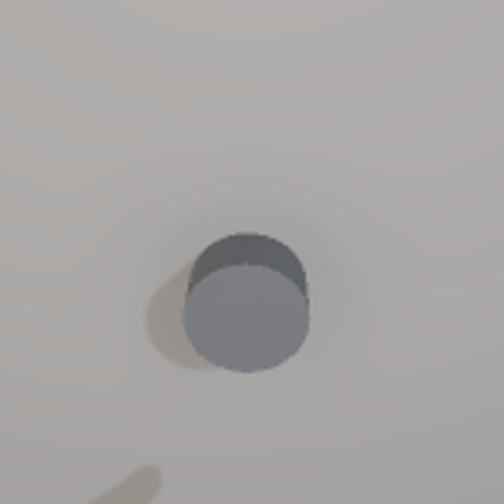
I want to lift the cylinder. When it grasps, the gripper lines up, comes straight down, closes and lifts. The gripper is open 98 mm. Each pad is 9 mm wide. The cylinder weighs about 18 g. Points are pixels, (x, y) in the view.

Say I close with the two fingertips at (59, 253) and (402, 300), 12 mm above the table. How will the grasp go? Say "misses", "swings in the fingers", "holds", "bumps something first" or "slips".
holds
